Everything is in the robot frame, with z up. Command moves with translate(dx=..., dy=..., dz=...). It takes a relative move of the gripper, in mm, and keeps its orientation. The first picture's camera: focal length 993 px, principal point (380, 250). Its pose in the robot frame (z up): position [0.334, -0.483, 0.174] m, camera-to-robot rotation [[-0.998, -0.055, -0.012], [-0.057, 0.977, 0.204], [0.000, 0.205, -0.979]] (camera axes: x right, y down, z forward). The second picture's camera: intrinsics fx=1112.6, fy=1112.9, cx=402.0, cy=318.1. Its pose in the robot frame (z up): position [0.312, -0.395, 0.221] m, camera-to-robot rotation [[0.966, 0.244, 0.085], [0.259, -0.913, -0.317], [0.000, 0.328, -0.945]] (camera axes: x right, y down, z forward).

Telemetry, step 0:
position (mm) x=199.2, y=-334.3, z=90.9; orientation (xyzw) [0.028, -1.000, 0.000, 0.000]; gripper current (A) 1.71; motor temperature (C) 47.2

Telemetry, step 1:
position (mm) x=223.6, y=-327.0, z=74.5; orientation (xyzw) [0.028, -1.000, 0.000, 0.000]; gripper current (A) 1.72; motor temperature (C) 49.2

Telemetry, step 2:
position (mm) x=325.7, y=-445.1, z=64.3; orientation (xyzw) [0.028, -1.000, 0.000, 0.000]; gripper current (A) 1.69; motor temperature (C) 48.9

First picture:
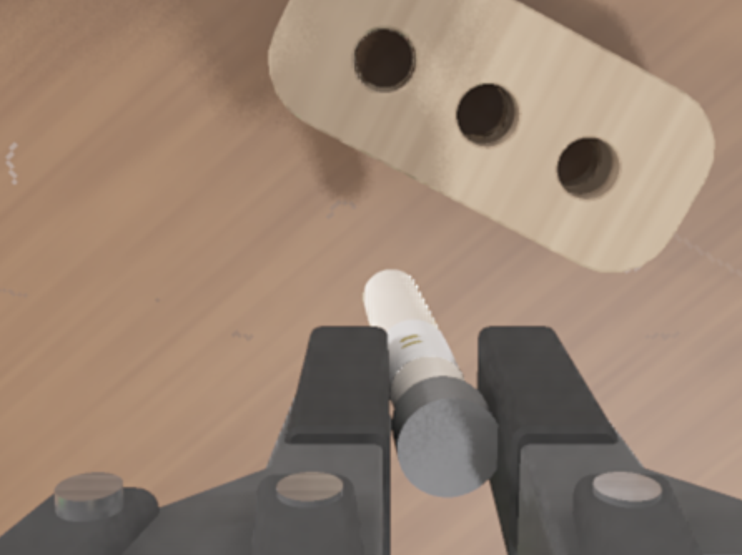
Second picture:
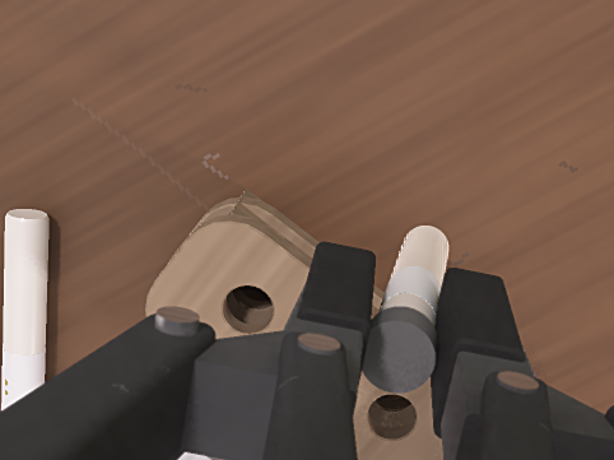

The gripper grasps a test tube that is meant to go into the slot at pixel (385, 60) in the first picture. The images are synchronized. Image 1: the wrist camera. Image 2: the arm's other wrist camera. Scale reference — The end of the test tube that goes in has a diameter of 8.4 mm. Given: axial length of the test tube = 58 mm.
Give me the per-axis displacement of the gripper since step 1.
x=102.1, y=-118.1, z=-10.2

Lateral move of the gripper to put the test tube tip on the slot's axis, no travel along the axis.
translate(dx=2.8, dy=-34.8, dz=0.0)
